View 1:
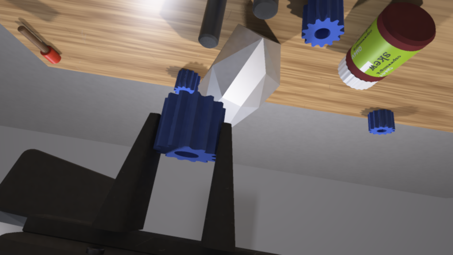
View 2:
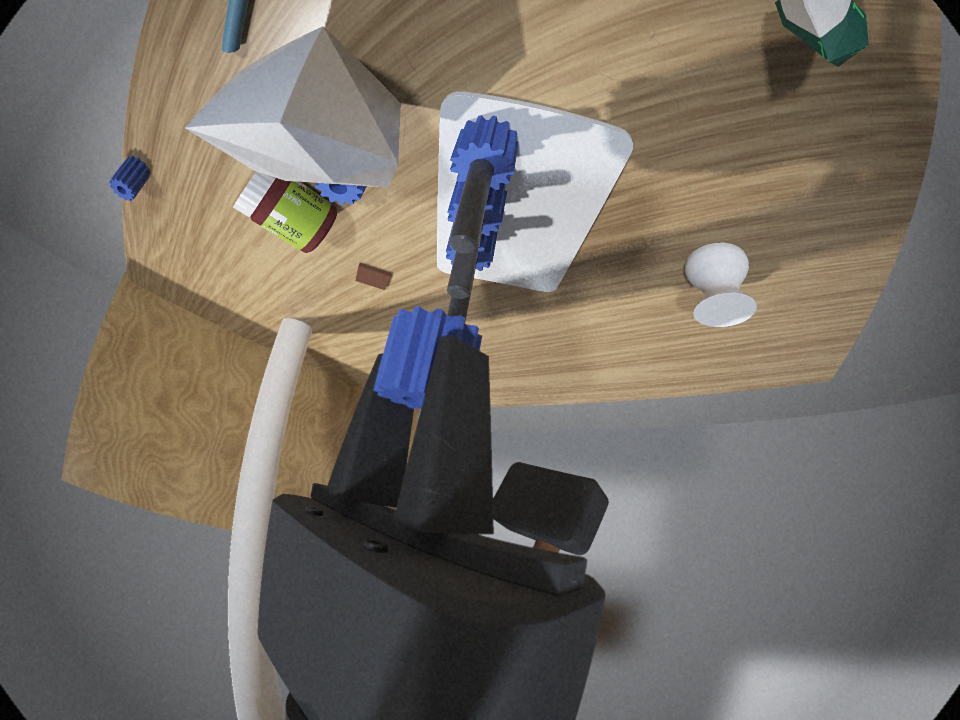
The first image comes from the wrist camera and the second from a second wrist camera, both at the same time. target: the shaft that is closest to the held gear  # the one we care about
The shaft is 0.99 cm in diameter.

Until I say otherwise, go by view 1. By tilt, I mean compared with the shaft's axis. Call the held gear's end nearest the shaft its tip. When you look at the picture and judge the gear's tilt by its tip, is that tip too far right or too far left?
The tip is too far left.
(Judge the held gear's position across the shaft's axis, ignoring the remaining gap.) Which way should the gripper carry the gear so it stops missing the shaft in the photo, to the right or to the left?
It should carry it to the left.
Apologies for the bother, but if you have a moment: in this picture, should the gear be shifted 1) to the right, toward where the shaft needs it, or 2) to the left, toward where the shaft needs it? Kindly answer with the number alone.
2
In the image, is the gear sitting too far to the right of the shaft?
Yes
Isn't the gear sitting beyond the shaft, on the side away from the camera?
Yes
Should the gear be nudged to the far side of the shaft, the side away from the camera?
No
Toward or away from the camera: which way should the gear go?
Toward the camera
